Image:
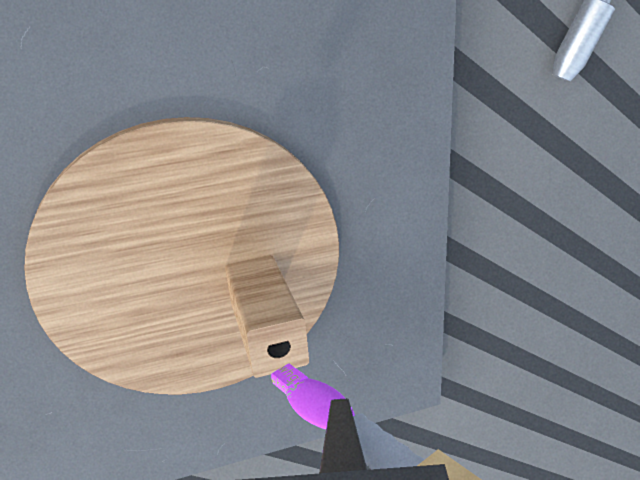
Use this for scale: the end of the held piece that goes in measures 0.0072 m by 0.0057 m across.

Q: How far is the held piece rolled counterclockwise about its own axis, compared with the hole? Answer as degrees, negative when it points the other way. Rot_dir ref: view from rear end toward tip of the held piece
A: 5
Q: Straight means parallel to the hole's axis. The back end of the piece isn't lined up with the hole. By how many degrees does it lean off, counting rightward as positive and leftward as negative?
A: +19°
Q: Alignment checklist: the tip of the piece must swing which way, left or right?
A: right
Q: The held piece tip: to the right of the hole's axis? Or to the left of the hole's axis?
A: Left
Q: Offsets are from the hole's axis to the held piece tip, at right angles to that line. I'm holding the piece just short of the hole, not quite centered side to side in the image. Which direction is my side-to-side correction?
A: Rightward.
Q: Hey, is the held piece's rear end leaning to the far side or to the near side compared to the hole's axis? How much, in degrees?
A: Near side, 5 degrees
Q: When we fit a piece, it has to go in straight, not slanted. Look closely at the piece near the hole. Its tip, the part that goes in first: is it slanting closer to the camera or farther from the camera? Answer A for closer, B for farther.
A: B
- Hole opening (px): (279, 348)
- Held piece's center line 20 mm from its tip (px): (321, 404)
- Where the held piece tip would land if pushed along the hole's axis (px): (272, 349)
